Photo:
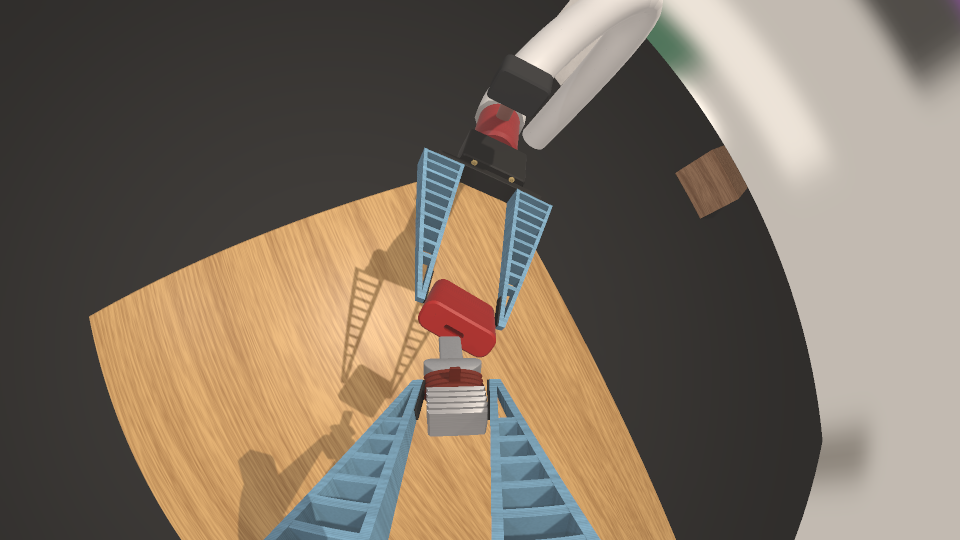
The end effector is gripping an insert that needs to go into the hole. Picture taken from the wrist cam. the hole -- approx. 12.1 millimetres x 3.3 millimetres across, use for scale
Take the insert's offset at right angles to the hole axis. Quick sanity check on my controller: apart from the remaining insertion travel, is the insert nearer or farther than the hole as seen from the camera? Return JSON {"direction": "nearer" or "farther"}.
{"direction": "nearer"}

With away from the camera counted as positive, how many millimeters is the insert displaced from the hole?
-1 mm

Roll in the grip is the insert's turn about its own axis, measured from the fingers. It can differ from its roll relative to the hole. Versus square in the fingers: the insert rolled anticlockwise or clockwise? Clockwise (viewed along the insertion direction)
Clockwise

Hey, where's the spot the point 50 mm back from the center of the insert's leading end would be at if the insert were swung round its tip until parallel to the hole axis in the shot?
(437, 394)

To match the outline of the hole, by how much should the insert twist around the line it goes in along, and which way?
Clockwise, 28°.

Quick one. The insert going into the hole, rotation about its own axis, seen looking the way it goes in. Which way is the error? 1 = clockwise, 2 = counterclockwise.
2

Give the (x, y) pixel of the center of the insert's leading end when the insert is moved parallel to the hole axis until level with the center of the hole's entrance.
(451, 329)

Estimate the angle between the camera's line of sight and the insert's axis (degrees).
39°

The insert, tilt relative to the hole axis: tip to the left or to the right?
Left

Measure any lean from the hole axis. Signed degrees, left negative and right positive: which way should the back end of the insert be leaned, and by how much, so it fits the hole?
-11°

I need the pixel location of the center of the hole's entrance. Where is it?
(453, 331)

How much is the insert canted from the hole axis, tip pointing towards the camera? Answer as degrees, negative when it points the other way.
11

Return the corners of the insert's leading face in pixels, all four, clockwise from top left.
(439, 336), (459, 336), (459, 339), (439, 339)

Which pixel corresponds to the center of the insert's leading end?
(449, 338)

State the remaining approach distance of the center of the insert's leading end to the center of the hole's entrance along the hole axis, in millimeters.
11 mm

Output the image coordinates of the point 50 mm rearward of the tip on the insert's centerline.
(456, 415)
